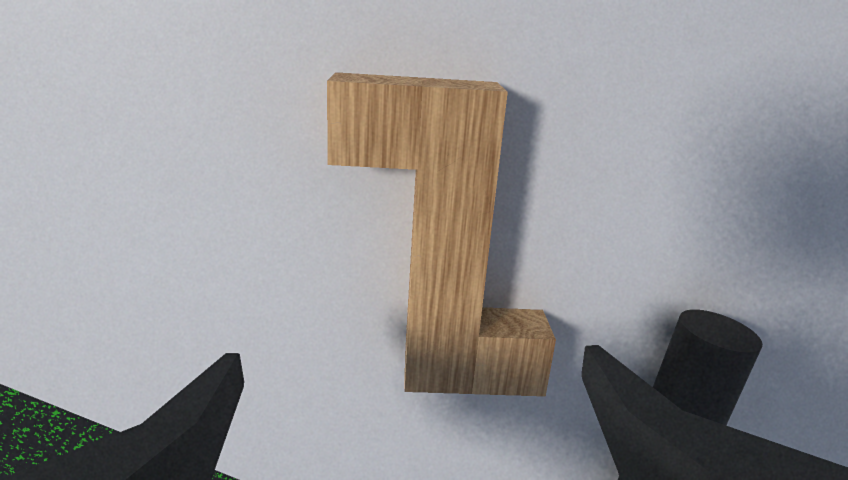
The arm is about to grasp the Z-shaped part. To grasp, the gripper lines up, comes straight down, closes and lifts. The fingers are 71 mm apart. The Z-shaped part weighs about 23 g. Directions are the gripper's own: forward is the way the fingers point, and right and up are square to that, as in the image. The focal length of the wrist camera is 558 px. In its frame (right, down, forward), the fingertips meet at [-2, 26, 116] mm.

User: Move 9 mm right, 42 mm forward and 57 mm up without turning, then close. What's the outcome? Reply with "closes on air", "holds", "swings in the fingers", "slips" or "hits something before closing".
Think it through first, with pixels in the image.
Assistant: Open fingertips: [295, 57] and [593, 54]
Their height above the table: 5 mm
Way in: clear.
The fingers overlap it by 11 mm from their tips.
They meet a corner or a slope.
That's too steep for friction to hold.
Answer: slips
